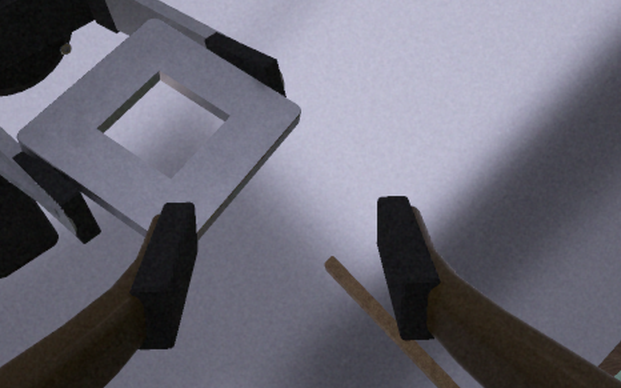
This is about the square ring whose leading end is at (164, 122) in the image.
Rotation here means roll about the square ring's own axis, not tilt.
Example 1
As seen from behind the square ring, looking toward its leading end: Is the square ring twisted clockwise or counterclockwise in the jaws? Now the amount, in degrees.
clockwise, 12°

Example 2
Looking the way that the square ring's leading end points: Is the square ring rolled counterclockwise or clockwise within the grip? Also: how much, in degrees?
clockwise, 12°

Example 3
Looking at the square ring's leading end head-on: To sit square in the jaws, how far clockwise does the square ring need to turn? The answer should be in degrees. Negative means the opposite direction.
12
